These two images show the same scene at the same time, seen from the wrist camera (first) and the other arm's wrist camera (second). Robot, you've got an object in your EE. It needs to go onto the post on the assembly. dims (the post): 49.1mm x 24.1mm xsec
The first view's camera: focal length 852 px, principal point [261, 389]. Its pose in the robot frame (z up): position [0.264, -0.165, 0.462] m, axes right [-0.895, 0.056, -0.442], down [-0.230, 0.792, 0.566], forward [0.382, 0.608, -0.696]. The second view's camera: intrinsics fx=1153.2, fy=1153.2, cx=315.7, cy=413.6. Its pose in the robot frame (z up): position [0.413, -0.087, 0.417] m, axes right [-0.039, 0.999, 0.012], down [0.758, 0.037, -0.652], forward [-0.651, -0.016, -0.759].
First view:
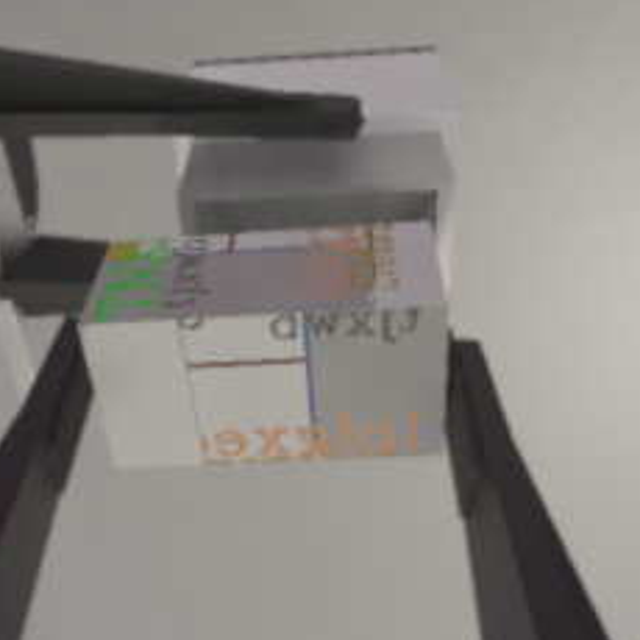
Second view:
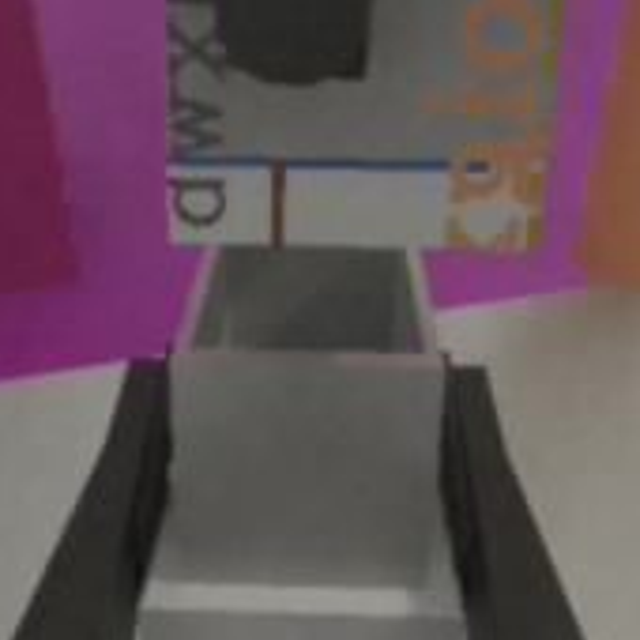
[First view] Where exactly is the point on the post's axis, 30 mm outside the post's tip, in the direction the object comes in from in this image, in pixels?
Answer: [317, 341]
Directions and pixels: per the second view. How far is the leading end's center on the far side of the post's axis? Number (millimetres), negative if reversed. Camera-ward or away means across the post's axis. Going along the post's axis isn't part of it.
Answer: -7.3
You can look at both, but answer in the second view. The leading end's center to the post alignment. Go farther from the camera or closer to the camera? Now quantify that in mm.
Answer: 7.3 mm farther
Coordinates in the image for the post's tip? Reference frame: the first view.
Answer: [316, 249]
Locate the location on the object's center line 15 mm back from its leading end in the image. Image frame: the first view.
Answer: [271, 351]
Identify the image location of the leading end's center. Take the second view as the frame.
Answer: [342, 163]
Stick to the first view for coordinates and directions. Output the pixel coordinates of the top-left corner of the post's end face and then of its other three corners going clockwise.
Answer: [176, 195], [455, 180], [447, 299], [193, 310]
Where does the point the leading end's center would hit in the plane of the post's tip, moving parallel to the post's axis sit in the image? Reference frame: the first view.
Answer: [277, 264]
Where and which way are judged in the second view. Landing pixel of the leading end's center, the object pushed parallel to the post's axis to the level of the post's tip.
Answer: [337, 297]
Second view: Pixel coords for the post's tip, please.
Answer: [311, 272]
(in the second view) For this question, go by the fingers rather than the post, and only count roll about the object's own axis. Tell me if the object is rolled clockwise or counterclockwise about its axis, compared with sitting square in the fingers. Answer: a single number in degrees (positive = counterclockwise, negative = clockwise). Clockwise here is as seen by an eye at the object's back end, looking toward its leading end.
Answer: 8
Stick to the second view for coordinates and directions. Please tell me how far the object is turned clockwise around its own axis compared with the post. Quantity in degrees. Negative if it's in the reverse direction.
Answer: -1
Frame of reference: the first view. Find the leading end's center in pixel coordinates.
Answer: [275, 302]
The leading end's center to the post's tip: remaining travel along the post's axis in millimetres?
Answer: 13.6 mm
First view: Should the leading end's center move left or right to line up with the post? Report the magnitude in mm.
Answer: 7.1 mm right
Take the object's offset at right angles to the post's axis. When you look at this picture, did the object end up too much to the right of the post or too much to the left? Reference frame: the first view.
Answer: left
